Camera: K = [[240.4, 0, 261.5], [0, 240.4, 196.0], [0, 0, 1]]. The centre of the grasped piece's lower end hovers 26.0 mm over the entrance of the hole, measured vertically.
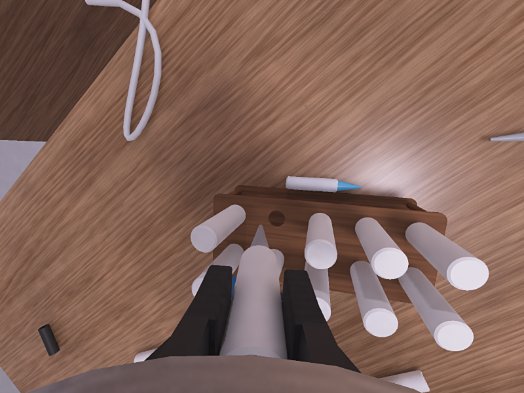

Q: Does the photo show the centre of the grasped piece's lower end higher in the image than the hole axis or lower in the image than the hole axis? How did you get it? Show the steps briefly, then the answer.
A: Tip at (260, 226), hole at (276, 218)
Gap along the axis ≈ 26.0 mm
Pushed straight in, it lands at (269, 215)
Its miss has a component of 2.6 px up in the image
Scale that way ≈ 1.35 px/mm
Offset = 2.6 / 1.35 = 1.9 mm
So: higher
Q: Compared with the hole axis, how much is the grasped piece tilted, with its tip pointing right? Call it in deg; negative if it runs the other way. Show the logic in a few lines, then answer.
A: Tip at (260, 226)
50 mm back along its center line: (258, 263)
If it were straight, that would be at (232, 261)
The difference has a component of 25.1 px right
At about 2.34 px/mm, that's 25.1 / 2.34 = 10.7 mm
Its tail end leans asin(10.7 / 50) = 12° that way, so its tip points left
So: -12
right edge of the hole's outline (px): (284, 219)
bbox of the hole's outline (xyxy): [268, 210, 284, 226]
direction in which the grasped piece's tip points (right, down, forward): [0.01, -0.19, 0.98]
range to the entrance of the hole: 17.3 cm
